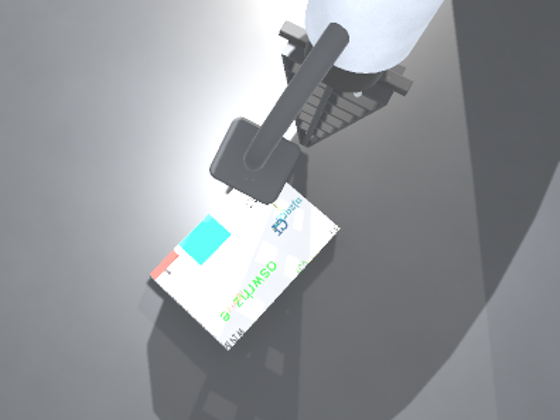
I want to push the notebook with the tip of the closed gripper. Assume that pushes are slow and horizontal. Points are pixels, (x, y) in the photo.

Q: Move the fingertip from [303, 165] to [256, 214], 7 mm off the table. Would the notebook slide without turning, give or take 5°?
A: No.
